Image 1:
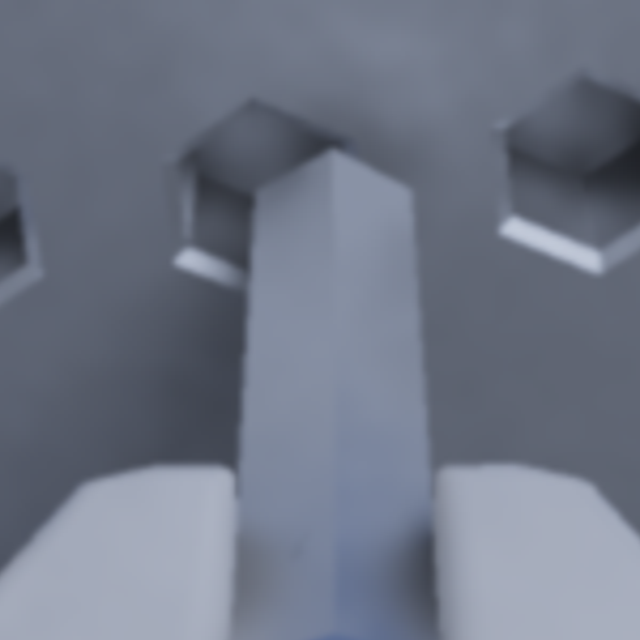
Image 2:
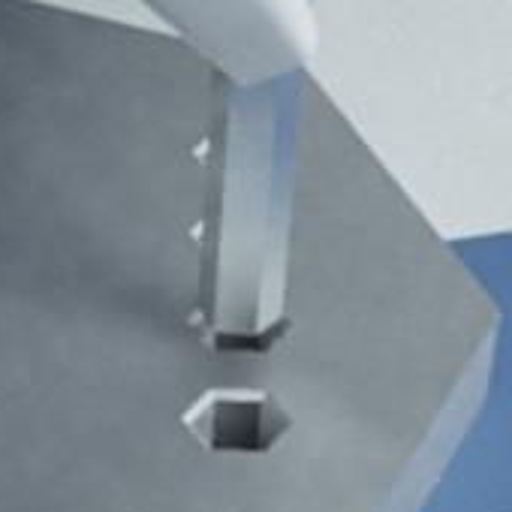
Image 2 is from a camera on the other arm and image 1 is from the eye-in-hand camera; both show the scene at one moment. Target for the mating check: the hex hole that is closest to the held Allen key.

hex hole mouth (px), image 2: [239, 323]
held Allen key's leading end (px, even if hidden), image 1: [333, 227]
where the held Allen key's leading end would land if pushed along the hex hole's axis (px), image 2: [237, 342]
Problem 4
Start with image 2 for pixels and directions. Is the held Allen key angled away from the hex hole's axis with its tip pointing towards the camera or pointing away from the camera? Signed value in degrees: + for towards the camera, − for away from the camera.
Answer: 0
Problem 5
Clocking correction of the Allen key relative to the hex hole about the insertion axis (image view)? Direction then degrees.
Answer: CCW 6 deg
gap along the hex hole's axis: 2.6 mm
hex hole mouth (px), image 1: [264, 202]
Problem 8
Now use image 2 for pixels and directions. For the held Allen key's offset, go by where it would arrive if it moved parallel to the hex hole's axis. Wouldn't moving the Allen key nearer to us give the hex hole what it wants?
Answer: No
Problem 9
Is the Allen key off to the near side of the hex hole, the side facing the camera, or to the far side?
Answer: near
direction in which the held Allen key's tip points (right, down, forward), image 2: [0.00, 0.68, 0.74]
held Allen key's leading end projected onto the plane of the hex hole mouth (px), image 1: [333, 199]
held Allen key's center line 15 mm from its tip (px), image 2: [251, 150]
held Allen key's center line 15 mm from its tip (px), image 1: [334, 413]
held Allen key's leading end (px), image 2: [239, 315]
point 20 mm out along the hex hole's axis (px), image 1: [252, 452]
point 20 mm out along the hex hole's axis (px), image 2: [256, 103]
